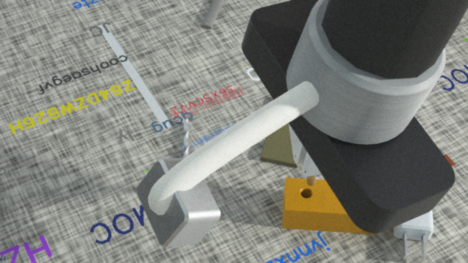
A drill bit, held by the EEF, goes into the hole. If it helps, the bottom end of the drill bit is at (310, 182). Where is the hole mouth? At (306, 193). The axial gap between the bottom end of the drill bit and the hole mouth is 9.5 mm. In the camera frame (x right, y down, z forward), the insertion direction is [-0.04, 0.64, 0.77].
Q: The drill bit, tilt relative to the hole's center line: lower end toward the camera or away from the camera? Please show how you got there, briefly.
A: If it were straight, the drill bit would be seen about 36° from end-on
It's seen about 24° from end-on
Its rear end leans 36 - 24 = 12° toward the camera, so its lower end points away from the camera
Answer: away

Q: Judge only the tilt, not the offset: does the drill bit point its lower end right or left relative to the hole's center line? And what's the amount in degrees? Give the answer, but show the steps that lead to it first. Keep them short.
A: Lower end at (310, 182)
10 mm back along its center line: (311, 176)
If it were straight, that would be at (312, 173)
The difference has a component of 0.7 px left
At about 1.5 px/mm, that's 0.7 / 1.5 = 0.5 mm
Its rear end leans asin(0.5 / 10) = 3° that way, so its lower end points right
Answer: 3 degrees right

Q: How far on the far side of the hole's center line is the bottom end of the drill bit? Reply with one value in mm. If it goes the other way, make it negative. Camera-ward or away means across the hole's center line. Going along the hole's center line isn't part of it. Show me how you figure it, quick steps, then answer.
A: Lower end at (310, 182), hole at (306, 193)
Gap along the axis ≈ 9.5 mm
Pushed straight in, it lands at (309, 190)
Its miss has a component of 3.3 px away from the camera
Scale that way ≈ 1.18 px/mm
Offset = 3.3 / 1.18 = 2.8 mm
Answer: 2.8

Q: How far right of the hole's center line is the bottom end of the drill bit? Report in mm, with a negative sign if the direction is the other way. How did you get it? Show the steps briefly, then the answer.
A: Lower end at (310, 182), hole at (306, 193)
Gap along the axis ≈ 9.5 mm
Pushed straight in, it lands at (309, 190)
Its miss has a component of 2.6 px right
Scale that way ≈ 1.45 px/mm
Offset = 2.6 / 1.45 = 1.8 mm
Answer: 1.8

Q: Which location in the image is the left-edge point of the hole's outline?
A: (300, 191)

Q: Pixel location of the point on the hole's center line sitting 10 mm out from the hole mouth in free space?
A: (307, 184)

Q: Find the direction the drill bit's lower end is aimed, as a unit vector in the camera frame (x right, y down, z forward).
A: [0.06, 0.47, 0.88]
